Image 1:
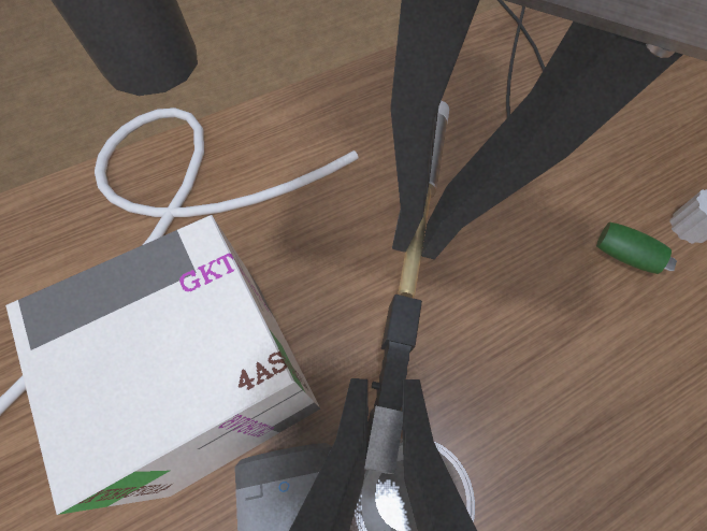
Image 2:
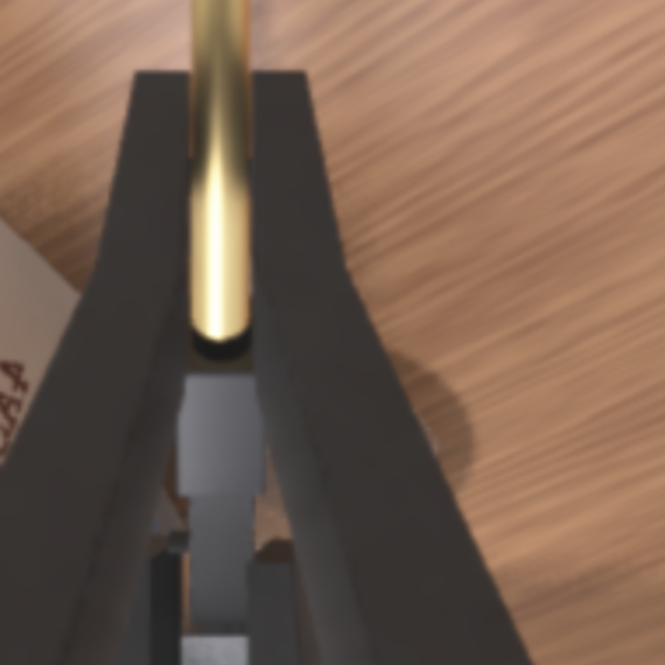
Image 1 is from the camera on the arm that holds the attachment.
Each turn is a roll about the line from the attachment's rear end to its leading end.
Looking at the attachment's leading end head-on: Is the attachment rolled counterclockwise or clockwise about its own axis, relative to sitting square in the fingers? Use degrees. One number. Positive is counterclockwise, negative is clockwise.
10
